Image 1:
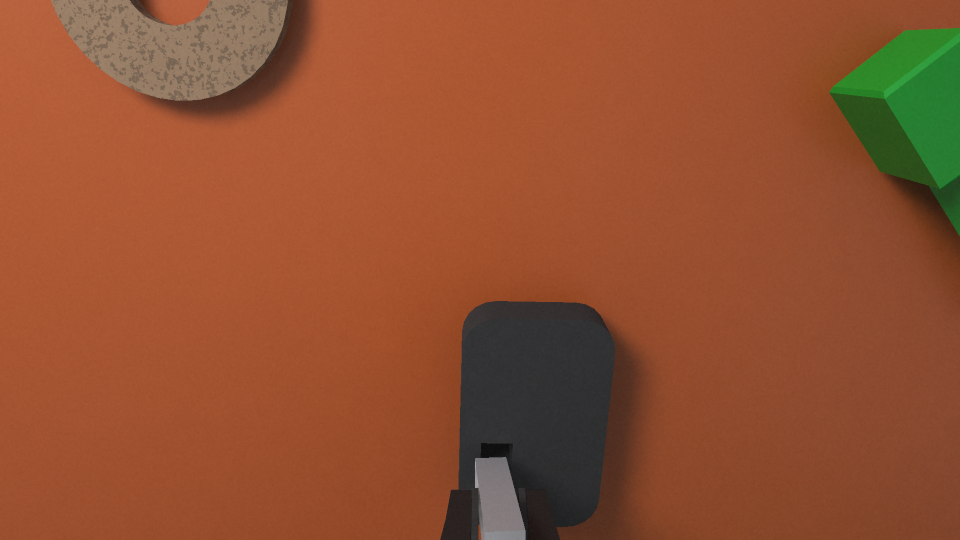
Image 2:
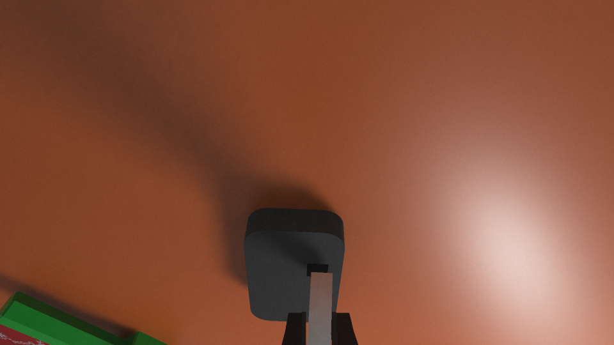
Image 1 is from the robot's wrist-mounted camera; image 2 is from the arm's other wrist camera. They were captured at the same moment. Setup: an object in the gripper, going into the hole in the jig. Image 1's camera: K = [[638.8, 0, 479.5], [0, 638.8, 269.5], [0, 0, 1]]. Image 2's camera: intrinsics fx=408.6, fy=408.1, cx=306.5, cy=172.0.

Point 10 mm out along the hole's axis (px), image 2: (317, 292)
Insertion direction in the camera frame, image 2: [0.03, -0.65, 0.76]
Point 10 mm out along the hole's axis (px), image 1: (498, 481)
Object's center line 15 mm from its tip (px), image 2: (320, 315)
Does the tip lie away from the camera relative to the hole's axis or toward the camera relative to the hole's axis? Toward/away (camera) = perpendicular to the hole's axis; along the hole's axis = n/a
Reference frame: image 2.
Toward
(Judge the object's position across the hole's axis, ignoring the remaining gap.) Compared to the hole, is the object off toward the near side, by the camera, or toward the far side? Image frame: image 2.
Toward the near side, 1.8 mm.
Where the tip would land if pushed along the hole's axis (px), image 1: (489, 462)
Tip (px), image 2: (321, 276)
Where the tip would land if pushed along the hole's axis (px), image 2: (321, 267)
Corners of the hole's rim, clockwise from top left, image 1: (481, 443), (513, 443), (511, 470), (480, 470)
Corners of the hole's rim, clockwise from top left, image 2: (307, 263), (328, 264), (327, 277), (306, 276)
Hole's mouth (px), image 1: (496, 456)
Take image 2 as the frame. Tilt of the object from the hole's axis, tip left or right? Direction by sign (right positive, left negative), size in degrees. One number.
2.2
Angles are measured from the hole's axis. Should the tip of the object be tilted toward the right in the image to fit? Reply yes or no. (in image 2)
no
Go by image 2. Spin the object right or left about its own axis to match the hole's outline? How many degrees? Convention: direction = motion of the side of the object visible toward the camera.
1.9 degrees right
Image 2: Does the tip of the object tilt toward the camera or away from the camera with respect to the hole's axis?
Toward
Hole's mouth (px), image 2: (317, 270)
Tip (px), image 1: (490, 472)
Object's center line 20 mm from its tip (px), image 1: (497, 508)
